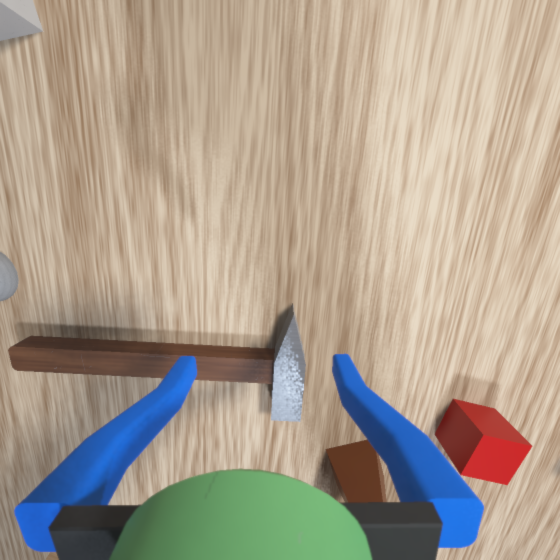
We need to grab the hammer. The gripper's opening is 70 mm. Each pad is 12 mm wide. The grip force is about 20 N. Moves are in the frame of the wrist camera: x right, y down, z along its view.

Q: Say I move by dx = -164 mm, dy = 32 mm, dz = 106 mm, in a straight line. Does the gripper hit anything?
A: Yes.
